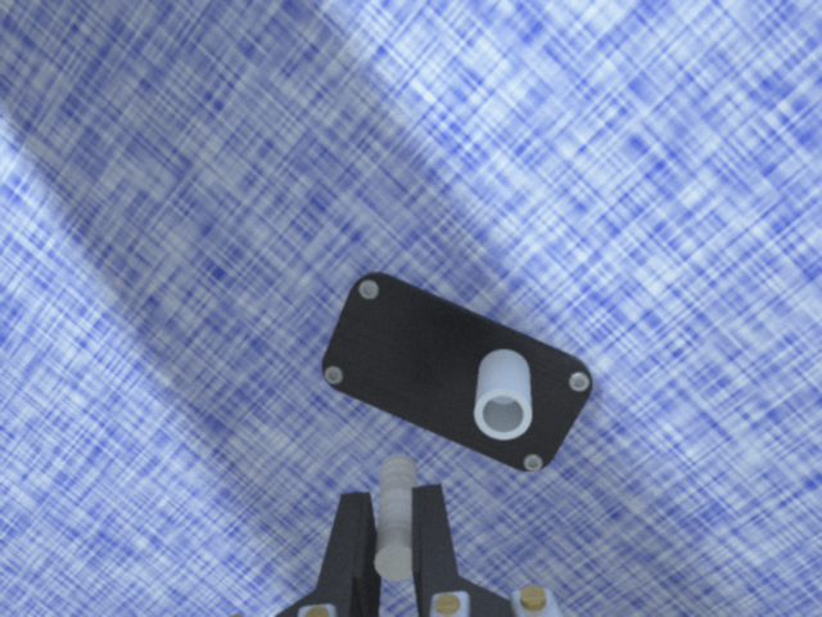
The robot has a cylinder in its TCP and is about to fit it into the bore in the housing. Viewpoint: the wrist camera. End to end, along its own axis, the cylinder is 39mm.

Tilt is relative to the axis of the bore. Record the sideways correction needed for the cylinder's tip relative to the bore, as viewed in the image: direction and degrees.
Right, 8°

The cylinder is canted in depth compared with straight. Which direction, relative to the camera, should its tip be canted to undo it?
Toward the camera

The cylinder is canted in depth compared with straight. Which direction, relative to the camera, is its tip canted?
Away from the camera

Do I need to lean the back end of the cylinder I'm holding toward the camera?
No.

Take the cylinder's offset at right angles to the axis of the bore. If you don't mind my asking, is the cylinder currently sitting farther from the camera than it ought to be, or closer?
farther

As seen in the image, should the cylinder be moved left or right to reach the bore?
Right

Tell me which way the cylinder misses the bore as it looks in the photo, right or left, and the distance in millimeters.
Left, 25.9 millimeters

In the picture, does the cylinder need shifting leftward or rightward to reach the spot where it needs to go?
It needs shifting rightward.
